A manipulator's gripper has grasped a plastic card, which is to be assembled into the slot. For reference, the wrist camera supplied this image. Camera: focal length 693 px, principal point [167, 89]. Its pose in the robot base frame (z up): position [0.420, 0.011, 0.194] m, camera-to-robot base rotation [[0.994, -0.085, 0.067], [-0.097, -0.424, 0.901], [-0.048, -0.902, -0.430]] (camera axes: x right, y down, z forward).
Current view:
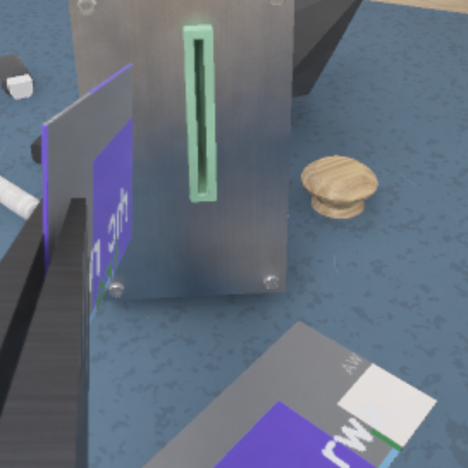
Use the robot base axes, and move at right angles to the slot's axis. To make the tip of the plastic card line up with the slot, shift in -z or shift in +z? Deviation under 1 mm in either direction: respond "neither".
+z
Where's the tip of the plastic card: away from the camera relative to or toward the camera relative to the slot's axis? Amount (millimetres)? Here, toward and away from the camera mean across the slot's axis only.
Away, 1.9 mm
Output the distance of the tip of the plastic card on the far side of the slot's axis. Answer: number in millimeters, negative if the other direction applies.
1.9
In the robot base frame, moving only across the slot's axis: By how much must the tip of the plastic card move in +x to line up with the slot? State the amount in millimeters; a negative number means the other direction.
22.2
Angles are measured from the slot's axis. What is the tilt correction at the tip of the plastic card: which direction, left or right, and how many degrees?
Left, 8°
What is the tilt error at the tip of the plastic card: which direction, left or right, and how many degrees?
Right, 8°
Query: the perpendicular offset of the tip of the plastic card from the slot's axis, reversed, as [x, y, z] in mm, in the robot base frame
[22.2, -1.8, 1.5]
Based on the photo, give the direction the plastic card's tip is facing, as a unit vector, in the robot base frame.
[0.20, 0.94, -0.28]
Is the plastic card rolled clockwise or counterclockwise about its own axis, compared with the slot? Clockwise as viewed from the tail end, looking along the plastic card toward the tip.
Clockwise
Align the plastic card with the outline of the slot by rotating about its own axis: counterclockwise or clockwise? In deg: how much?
Counterclockwise, 3°
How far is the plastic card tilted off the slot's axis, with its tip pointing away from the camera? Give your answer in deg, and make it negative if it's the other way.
16
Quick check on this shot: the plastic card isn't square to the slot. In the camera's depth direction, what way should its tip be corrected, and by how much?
Toward the camera, 16°
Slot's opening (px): [201, 121]
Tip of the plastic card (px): [130, 152]
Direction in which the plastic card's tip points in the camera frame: [0.13, -0.16, 0.98]
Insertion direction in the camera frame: [-0.02, -0.43, 0.90]
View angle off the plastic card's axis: 18°
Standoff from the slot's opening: 14.8 mm
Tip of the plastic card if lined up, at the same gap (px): [204, 144]
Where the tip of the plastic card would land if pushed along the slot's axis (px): [132, 128]
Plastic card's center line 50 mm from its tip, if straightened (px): [124, 260]
